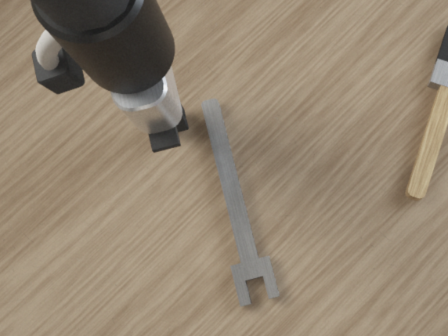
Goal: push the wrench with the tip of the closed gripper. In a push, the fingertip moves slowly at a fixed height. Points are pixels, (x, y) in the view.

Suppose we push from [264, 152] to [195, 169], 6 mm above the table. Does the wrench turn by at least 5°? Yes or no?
Yes
